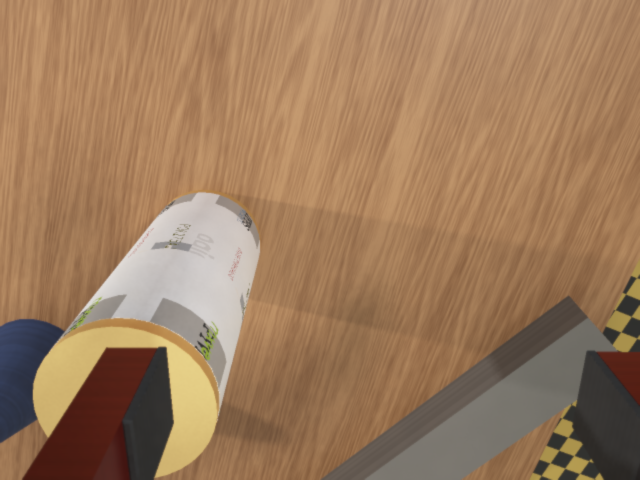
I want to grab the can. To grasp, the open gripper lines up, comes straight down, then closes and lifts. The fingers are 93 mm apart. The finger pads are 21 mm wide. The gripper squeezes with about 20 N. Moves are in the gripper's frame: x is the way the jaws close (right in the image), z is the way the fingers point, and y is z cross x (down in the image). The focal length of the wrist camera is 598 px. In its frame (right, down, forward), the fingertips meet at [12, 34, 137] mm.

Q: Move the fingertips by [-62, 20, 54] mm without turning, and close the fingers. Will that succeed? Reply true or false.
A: true

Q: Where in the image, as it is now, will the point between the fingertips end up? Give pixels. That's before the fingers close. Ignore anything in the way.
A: [168, 339]

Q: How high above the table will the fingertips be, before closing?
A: 108 mm
